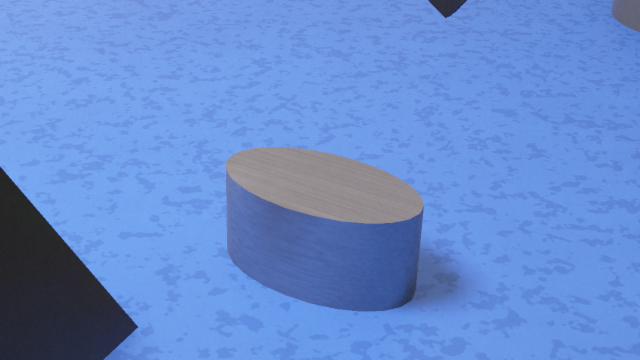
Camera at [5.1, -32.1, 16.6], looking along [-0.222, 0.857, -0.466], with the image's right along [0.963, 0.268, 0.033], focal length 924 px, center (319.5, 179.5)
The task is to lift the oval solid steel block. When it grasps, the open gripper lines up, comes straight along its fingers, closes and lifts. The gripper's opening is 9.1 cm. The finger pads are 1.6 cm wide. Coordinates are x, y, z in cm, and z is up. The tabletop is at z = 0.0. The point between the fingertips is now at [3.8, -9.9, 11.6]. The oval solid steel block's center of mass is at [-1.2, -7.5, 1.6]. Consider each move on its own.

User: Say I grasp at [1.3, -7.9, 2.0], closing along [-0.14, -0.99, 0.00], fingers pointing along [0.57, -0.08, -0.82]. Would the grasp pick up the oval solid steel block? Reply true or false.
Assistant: true

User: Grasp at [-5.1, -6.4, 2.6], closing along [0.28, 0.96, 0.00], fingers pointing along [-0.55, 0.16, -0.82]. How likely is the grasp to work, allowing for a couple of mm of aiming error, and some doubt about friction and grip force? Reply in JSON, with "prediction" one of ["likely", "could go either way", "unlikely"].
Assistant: {"prediction": "unlikely"}

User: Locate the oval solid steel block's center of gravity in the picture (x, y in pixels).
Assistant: [319, 225]

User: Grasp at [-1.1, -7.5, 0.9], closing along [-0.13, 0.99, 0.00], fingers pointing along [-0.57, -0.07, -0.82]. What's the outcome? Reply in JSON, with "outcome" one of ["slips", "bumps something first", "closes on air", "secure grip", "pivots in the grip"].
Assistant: {"outcome": "secure grip"}

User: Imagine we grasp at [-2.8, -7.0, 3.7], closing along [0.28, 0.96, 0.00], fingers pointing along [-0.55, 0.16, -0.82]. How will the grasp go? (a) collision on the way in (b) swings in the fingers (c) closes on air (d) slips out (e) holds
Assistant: c
